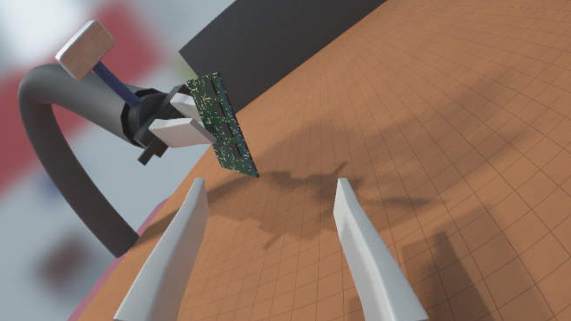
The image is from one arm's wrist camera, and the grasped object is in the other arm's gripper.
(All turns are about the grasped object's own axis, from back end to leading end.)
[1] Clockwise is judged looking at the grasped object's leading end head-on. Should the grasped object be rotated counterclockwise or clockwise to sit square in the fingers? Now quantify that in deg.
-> Counterclockwise, 27°

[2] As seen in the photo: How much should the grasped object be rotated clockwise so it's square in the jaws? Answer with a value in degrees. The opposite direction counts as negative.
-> -27

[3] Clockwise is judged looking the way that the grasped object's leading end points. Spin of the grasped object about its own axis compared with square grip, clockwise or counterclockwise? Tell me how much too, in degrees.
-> Counterclockwise, 27°
